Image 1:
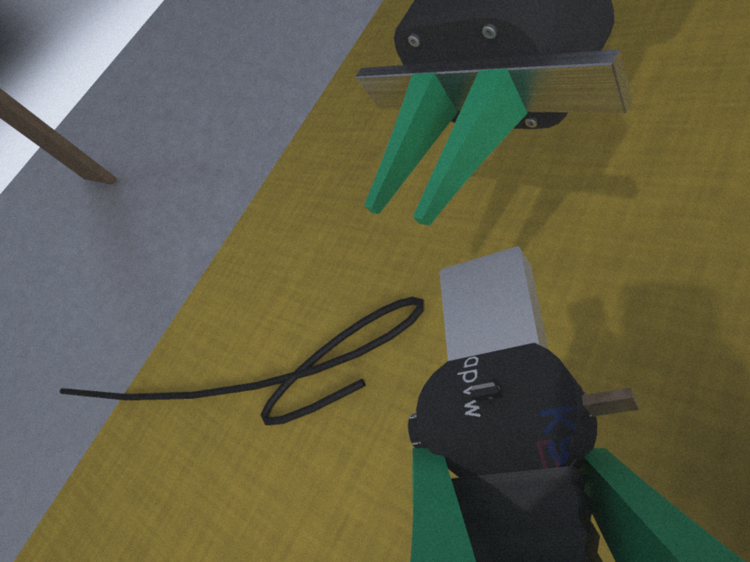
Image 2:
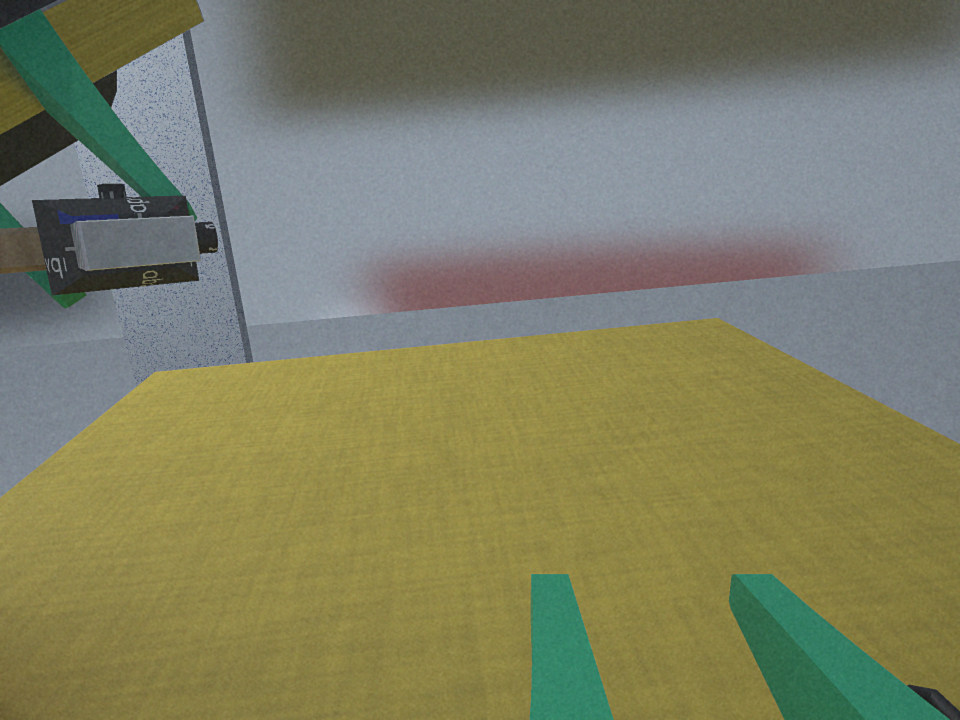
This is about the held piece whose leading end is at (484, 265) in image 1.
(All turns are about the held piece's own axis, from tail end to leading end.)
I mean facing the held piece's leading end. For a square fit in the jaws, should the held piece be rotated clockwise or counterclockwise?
counterclockwise
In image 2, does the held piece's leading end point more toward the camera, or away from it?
toward
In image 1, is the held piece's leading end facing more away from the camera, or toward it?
away
